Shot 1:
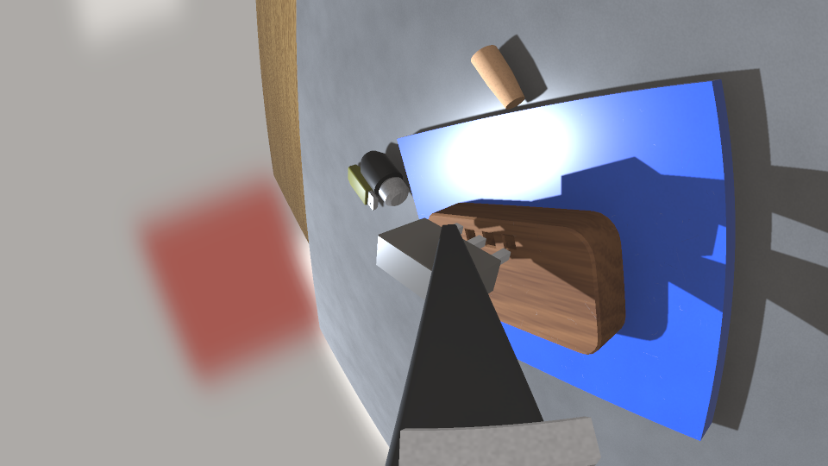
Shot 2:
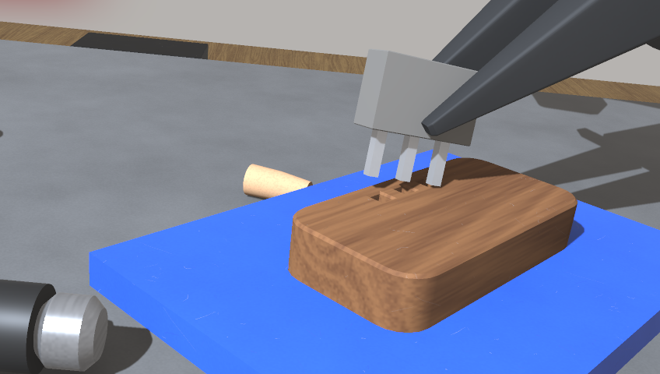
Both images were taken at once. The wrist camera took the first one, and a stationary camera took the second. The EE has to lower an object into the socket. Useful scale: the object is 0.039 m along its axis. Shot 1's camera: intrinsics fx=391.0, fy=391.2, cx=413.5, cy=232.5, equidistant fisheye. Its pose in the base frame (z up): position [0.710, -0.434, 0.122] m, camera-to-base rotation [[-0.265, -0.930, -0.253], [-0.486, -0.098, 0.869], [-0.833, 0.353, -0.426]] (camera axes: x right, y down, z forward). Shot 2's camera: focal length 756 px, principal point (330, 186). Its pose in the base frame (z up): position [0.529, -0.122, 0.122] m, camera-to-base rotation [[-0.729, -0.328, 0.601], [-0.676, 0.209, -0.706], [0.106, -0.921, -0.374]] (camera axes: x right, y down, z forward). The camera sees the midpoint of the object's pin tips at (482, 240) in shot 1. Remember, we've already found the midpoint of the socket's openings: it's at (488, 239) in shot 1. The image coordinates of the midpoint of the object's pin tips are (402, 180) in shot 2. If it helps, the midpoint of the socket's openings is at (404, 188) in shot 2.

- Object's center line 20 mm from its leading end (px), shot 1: (449, 256)
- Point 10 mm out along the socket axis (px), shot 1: (470, 248)
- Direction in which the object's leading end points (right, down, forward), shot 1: [0.71, -0.28, 0.64]
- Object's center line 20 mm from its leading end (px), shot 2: (415, 120)
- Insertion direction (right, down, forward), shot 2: [-0.11, 0.92, 0.37]
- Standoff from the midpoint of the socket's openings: 3.0 mm
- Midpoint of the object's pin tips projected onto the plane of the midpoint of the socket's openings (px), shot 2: (401, 188)
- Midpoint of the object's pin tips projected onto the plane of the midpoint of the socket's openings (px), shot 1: (487, 237)
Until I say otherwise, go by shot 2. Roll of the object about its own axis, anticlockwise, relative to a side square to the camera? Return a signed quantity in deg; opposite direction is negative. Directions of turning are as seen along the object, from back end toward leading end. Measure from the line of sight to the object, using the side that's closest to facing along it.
+31.6
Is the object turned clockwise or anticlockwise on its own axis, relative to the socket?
Clockwise
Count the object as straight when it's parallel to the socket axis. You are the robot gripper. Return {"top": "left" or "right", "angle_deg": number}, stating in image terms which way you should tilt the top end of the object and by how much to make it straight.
{"top": "left", "angle_deg": 3.4}
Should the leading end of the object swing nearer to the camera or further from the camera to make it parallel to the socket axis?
Further
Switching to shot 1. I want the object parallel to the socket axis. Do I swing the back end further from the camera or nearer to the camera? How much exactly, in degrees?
14.9 deg further
